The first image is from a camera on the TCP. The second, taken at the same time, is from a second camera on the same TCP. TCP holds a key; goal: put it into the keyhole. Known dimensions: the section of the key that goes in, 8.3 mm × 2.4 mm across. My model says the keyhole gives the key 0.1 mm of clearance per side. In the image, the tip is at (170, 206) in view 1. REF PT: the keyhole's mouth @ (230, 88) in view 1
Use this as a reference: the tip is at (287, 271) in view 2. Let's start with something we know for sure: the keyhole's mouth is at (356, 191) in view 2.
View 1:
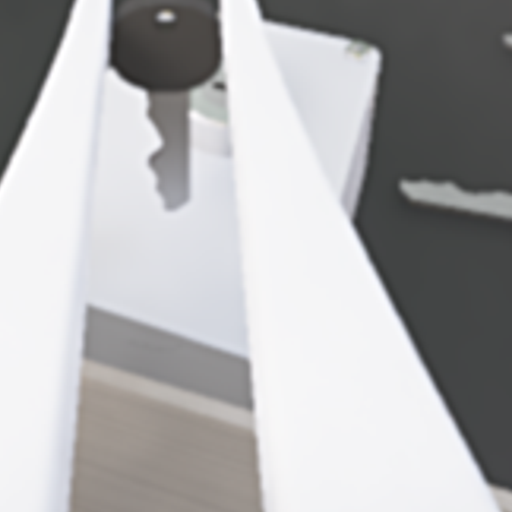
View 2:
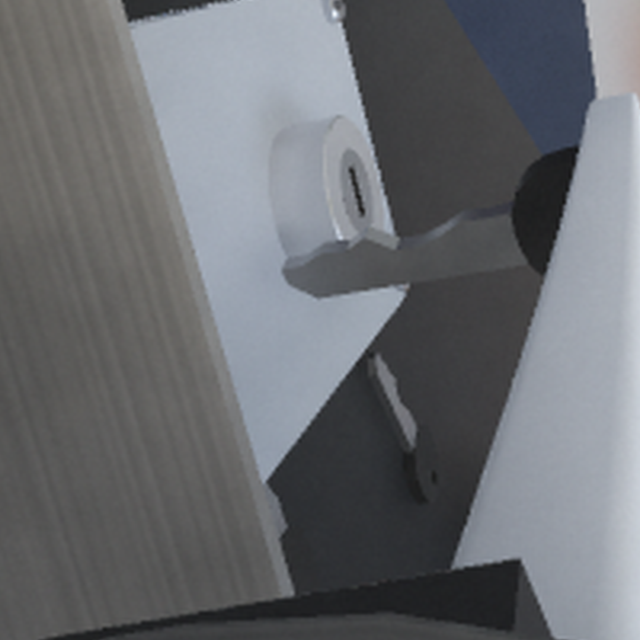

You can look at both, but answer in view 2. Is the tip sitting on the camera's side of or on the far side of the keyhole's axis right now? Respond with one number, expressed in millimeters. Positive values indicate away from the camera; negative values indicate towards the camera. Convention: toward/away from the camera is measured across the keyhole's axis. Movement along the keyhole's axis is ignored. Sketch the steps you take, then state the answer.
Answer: View 2: tip at (287, 271), keyhole at (356, 191)
View 1: tip at (170, 206), keyhole at (230, 88)
Let g be the gap along the axis, d the offset away from view 2's camera, and s the offset downward in view 2
s ≈ 9.3 mm
In view 2 it looks -10.4 mm out along the axis: 0.94 g + 0.33 d - 0.01 s = -10.4
In view 1 it looks -10.7 mm across the axis (right is positive): 0.46 d + 0.89 s = -10.7
Solving: g = 3.5 mm, d = -41.3 mm
Answer: -41.3

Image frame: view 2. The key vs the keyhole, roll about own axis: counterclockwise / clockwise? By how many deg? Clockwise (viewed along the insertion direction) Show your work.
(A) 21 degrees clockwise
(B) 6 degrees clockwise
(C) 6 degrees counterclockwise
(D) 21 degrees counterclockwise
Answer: Across its tip, its midline runs from (284, 264) to (291, 279)
Matched to the keyhole, that would run from (285, 262) to (290, 280)
So it's rolled about 21° counterclockwise
Answer: D

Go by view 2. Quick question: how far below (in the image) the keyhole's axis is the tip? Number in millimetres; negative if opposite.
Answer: +9.3

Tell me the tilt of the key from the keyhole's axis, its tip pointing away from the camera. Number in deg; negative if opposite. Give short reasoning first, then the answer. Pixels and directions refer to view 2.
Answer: If it were straight, the key would be seen about 67° from end-on
It's seen about 63° from end-on
Its tail end leans 67 - 63 = 4° towards the camera, so its tip points away from the camera
Answer: +4
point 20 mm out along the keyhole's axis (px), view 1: (233, 18)
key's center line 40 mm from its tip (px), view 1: (166, 51)
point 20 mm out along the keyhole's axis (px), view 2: (474, 167)
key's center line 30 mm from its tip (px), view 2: (505, 234)
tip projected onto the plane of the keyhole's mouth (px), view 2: (264, 276)
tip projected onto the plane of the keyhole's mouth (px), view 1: (170, 218)
